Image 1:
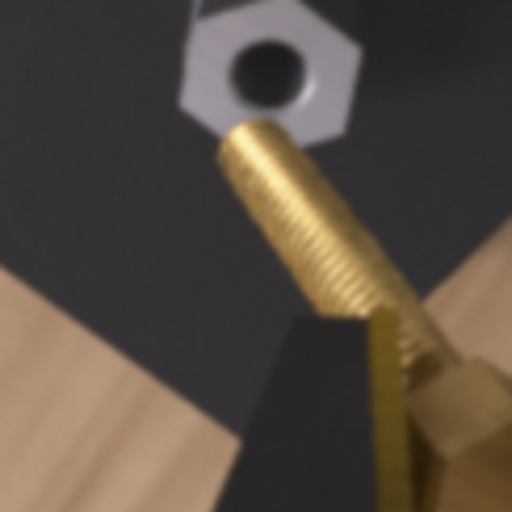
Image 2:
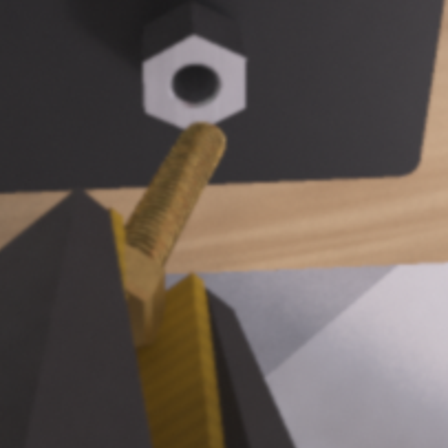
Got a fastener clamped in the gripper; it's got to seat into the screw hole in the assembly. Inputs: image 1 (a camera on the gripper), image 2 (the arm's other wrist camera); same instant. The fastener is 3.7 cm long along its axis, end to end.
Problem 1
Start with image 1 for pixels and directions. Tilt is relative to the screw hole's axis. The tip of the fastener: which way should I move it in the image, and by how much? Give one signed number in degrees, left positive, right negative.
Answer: -20°
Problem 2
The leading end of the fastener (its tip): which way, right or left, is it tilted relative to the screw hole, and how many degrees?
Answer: Left, 20°
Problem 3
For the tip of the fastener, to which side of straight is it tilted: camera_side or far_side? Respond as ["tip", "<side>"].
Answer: ["tip", "far_side"]
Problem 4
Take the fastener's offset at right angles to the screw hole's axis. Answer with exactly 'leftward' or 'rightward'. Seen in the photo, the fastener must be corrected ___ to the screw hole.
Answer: rightward
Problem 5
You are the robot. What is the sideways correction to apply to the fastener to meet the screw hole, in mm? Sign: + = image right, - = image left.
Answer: +0.9 mm
